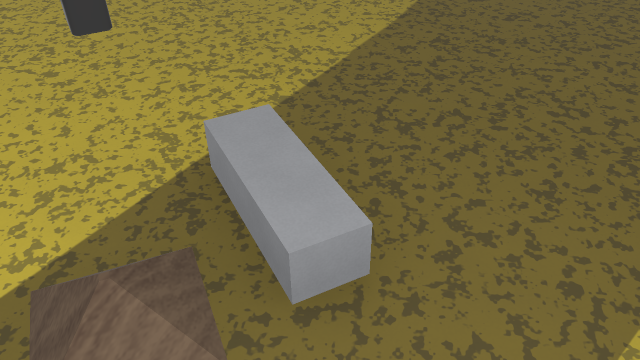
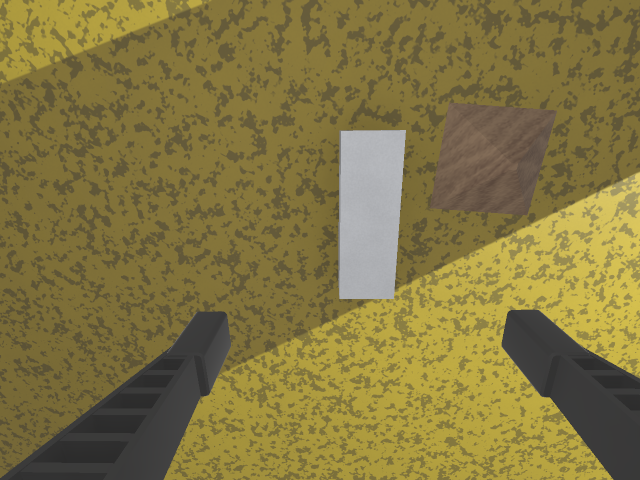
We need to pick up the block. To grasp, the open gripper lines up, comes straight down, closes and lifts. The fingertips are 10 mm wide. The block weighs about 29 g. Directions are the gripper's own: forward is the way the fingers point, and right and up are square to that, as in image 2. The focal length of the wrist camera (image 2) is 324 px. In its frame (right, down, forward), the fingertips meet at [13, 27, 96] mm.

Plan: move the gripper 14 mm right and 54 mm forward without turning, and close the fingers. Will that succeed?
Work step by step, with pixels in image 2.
Open fingertips: [293, 259] and [473, 257]
Their height above the table: 9 mm
Way in: clear.
The fingers overlap it by 10 mm from their tips.
Width at the pads: 24 mm
Once gripped, the pads press on it about 5° from head-on.
Weight: about 29 g
Center of mass: [367, 216], 20 mm horizontally from the middle of where it's gripped
The pads can hold that.
Answer: Yes.
